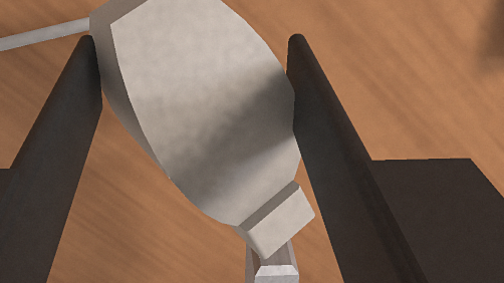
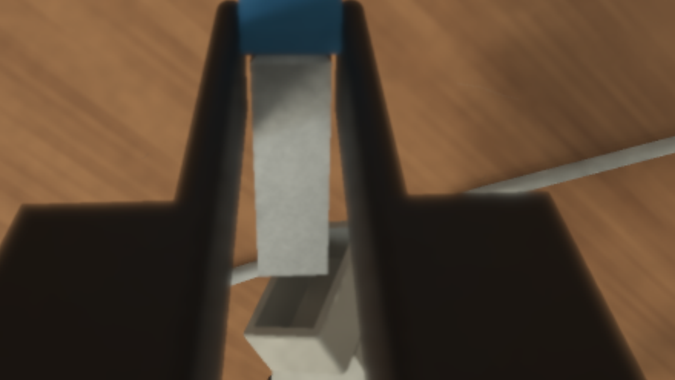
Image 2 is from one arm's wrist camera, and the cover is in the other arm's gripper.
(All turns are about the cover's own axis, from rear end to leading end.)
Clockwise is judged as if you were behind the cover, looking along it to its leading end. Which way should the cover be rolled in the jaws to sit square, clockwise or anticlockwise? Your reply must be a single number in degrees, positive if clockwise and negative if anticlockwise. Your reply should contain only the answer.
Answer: 26
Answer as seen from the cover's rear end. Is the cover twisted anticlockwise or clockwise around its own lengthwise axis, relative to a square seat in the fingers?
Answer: Anticlockwise
